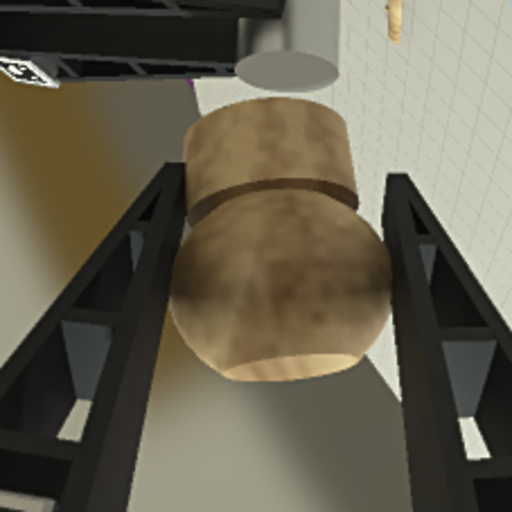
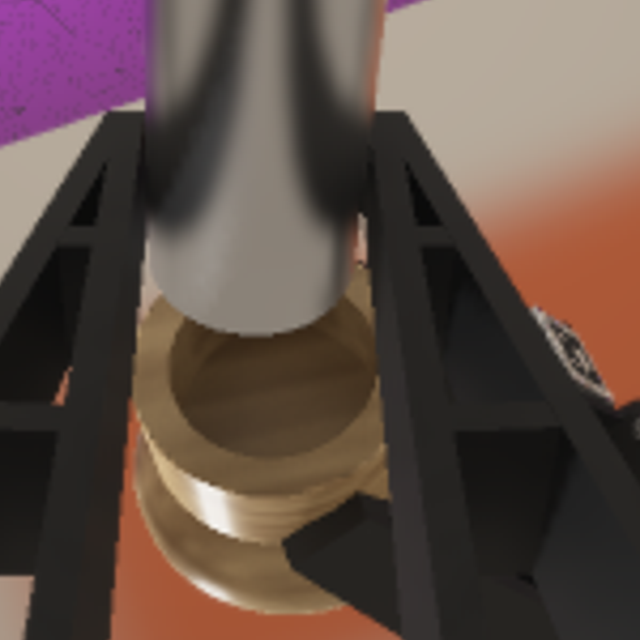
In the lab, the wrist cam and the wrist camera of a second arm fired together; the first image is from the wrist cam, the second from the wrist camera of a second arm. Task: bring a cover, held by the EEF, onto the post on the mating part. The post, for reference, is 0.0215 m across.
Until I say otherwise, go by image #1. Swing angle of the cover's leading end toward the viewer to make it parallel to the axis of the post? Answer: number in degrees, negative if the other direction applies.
10
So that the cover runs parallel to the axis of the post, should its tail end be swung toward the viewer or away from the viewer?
Away
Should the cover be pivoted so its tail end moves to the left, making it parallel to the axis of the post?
Yes
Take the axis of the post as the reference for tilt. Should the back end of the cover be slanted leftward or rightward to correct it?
It should be slanted leftward.
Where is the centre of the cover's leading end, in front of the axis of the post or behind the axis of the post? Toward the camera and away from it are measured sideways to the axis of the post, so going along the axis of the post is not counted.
In front
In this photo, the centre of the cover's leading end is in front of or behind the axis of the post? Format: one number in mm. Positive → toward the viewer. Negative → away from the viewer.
1.9
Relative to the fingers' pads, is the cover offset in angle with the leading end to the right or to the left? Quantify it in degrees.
Left, 9°
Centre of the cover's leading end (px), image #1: (265, 139)
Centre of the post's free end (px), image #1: (286, 73)
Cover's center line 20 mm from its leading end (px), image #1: (275, 234)
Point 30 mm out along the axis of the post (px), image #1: (279, 216)
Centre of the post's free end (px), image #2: (251, 254)
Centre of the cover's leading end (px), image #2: (272, 362)
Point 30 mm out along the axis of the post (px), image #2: (243, 417)
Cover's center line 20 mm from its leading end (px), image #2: (285, 432)
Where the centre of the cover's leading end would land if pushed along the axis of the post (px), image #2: (279, 275)
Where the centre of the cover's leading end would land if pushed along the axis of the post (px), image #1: (269, 68)
